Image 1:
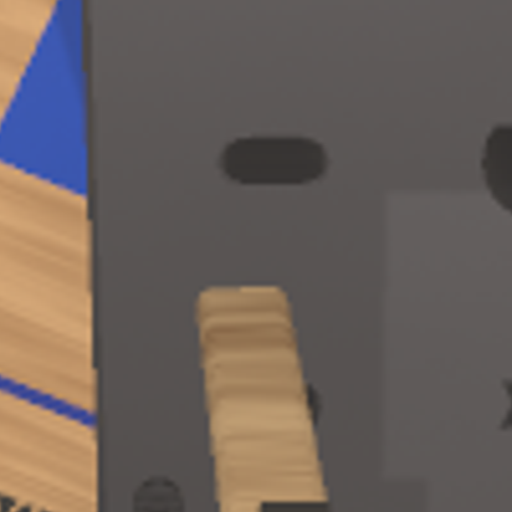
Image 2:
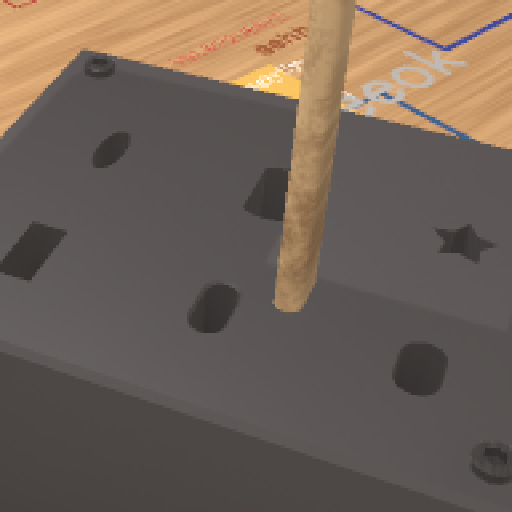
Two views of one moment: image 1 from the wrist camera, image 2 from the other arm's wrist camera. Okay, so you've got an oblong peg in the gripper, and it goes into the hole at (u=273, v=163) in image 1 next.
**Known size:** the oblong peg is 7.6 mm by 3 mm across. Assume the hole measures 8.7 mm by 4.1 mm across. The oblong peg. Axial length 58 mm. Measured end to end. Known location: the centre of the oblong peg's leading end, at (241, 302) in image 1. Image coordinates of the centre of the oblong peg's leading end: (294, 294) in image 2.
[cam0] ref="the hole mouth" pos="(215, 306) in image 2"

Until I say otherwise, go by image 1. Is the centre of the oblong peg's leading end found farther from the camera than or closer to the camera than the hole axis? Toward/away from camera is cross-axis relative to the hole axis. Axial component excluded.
Farther

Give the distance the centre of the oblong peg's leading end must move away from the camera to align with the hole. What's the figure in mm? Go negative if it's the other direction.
-9.3

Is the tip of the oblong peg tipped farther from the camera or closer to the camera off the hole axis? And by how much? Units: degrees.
1.0° farther

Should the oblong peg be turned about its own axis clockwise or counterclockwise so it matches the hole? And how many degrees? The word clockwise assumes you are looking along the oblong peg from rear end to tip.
0.0°
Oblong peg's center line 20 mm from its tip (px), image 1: (259, 413)
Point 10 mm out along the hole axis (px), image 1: (274, 211)
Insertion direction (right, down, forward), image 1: [-0.02, -0.39, 0.92]
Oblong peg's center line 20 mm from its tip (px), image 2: (317, 127)
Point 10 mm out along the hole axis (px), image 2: (220, 237)
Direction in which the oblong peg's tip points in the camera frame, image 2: [-0.02, 0.83, 0.55]
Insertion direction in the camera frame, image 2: [0.00, 0.79, 0.61]
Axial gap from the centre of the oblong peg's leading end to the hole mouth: 7.4 mm
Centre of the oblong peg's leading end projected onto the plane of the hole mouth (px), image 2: (287, 346)
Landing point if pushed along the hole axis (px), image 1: (242, 263)
